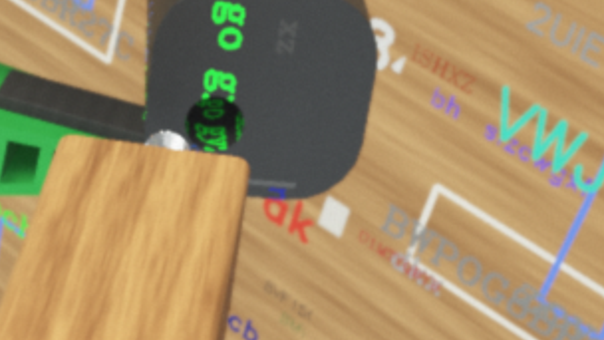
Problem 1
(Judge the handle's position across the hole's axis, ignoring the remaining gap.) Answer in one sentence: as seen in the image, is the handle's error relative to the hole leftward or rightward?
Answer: Its error is leftward.
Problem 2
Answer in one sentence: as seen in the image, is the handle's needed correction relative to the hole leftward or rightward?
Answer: Its needed correction is rightward.
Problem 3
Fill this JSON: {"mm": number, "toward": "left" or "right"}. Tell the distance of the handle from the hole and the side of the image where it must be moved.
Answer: {"mm": 5.9, "toward": "right"}
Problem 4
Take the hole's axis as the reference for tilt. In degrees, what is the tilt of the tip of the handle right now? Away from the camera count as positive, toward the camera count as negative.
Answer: +1.8°
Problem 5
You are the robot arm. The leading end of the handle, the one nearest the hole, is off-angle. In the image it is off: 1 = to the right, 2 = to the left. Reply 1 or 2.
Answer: 1
